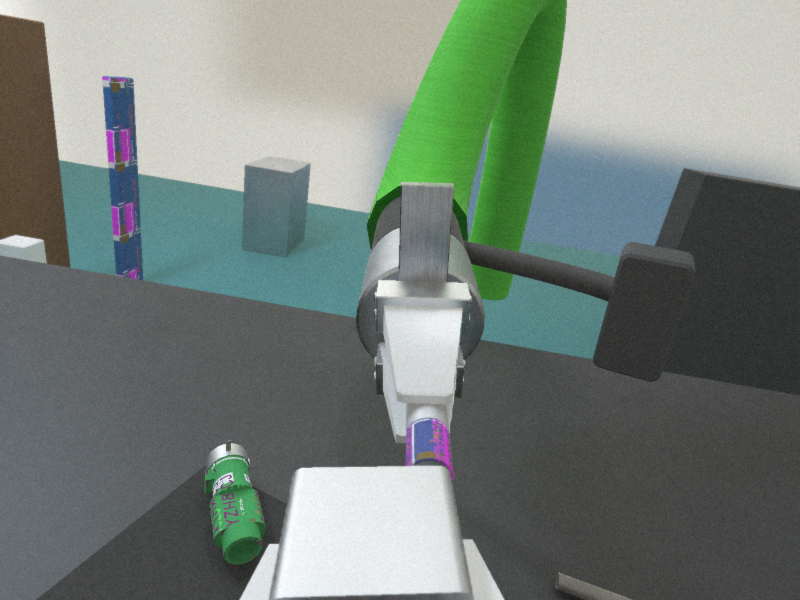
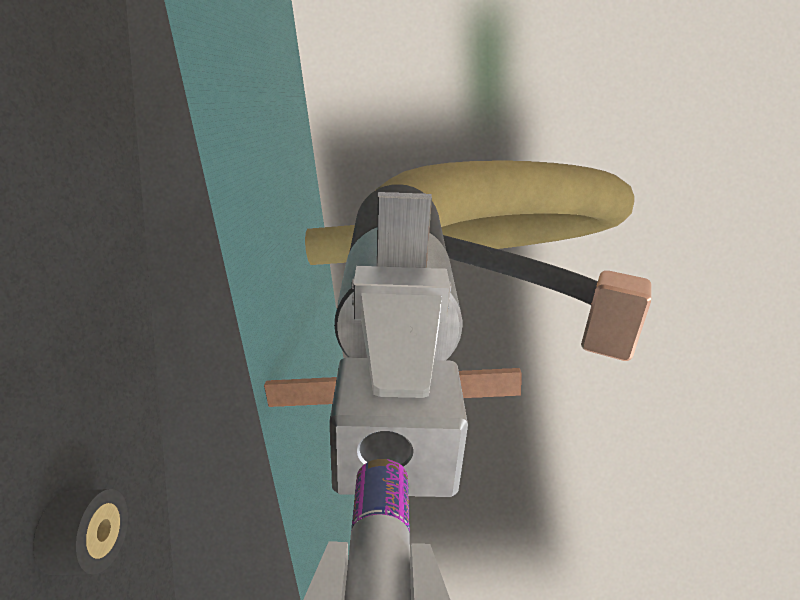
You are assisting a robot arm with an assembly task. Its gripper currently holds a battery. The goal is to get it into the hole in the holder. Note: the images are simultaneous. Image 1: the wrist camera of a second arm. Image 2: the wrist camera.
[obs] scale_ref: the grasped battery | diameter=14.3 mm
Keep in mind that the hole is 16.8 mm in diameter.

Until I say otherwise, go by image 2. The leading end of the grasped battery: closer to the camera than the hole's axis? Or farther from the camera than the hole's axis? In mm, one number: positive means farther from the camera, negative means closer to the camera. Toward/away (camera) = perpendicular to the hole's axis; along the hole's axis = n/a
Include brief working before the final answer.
Image 2: tip at [382, 477], hole at [385, 451]
Image 1: tip at [429, 477], hole at [392, 536]
Let g be the gap along the axis, d the offset away from image 2's camera, and s the offset to the right in image 2
s ≈ -0.6 mm
In image 2 it looks 6.8 mm out along the axis: 0.73 g + 0.68 d = 6.8
In image 1 it looks 11.7 mm across the axis (right is positive): -1.0 d + 0.05 s = 11.7
Solving: g = 20.2 mm, d = -11.7 mm
So: -11.7

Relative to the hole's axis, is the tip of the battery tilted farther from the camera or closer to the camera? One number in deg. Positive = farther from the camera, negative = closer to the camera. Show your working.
If it were straight, the battery would be seen about 50° from end-on
It's seen about 46° from end-on
Its back end leans 50 - 46 = 4° closer to the camera, so its tip points farther from the camera
So: 4

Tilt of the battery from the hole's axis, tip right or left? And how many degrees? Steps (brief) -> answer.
Tip at [382, 477]
30 mm back along its center line: [378, 580]
If it were straight, that would be at [378, 585]
The difference has a component of 0.6 px left
At about 4.48 px/mm, that's 0.6 / 4.48 = 0.1 mm
Its back end leans asin(0.1 / 30) = 0° that way
So: 0°
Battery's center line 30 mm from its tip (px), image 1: [426, 412]
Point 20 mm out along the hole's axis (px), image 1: [389, 477]
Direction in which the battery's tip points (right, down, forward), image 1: [-0.02, 0.42, -0.91]
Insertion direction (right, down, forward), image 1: [0.04, 0.43, -0.90]
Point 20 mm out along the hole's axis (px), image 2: [383, 504]
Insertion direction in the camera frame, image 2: [0.00, -0.49, 0.87]
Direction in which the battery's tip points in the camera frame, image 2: [0.00, -0.43, 0.90]
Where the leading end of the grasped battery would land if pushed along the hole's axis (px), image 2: [384, 424]
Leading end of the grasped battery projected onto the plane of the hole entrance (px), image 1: [437, 537]

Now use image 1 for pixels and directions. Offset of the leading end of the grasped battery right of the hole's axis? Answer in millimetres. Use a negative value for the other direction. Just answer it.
11.7

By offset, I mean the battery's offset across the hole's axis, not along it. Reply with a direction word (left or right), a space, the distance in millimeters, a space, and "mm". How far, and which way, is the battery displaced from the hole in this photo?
right 11.7 mm

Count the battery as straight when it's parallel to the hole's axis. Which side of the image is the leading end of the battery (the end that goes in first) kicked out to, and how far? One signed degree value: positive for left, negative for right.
4°

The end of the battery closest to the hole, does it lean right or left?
It leans left.
